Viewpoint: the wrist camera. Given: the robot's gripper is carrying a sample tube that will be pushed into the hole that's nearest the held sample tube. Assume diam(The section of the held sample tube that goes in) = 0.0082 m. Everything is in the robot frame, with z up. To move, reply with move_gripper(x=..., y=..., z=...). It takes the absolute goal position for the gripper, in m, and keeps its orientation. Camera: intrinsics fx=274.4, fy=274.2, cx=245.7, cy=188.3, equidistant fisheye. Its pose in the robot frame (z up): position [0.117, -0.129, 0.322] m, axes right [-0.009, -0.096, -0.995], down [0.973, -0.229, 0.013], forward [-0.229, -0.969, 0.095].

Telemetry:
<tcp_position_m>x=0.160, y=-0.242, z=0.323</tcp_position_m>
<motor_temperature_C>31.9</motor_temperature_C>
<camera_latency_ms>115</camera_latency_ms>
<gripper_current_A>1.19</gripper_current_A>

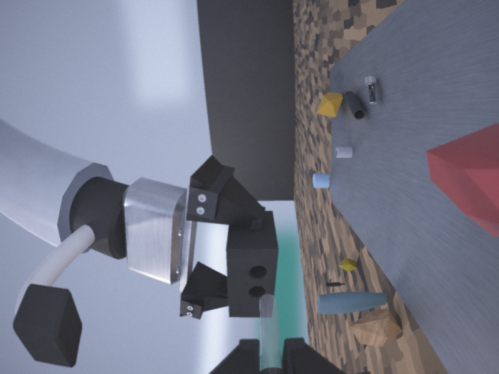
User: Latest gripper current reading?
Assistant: 1.19 A
